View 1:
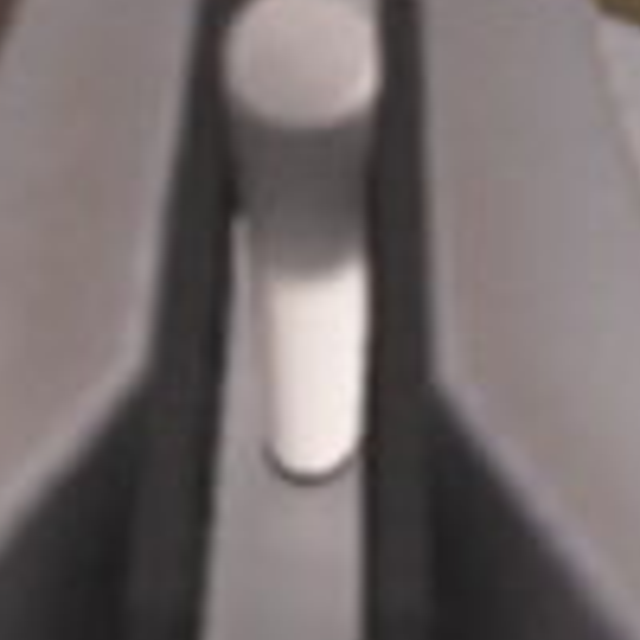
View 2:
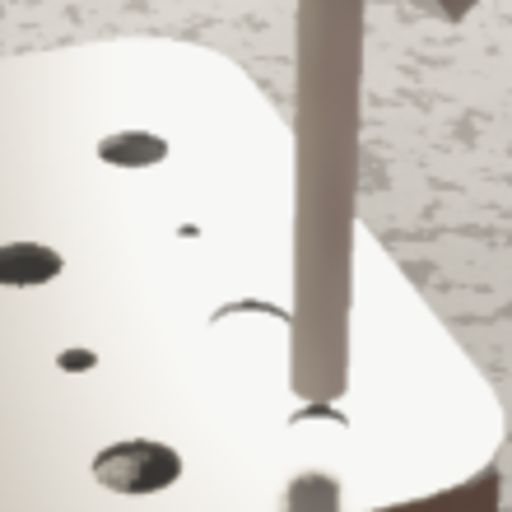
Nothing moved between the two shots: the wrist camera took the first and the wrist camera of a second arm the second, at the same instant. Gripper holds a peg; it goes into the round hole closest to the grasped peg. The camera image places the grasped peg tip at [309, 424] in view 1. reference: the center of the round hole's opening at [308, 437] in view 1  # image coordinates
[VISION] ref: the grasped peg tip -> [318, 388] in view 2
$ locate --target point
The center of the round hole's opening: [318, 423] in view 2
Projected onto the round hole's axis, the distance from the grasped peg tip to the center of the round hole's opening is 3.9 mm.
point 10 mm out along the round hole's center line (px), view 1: [308, 401]
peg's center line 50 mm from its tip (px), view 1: [302, 161]
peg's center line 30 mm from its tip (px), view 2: [327, 95]
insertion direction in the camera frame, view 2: [-0.07, 0.83, 0.55]
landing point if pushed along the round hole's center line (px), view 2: [317, 422]
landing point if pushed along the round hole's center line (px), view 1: [309, 438]
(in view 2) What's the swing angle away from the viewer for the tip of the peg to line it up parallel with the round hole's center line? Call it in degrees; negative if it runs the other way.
0
